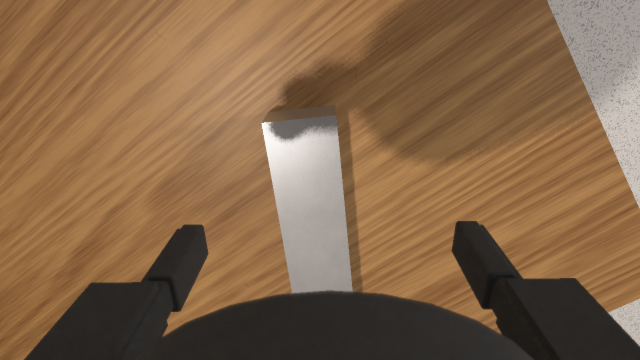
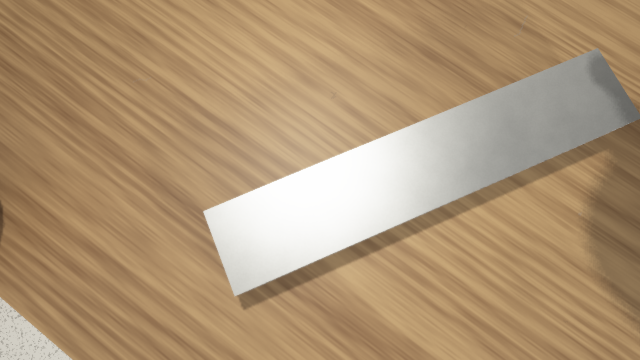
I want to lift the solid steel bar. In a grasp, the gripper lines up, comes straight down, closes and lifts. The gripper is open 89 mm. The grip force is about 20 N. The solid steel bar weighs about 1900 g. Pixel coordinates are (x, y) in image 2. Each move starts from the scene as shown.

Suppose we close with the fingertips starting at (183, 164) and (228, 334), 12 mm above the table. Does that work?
No

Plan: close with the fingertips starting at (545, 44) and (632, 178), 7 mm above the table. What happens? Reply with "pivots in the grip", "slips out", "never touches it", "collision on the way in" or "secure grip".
pivots in the grip
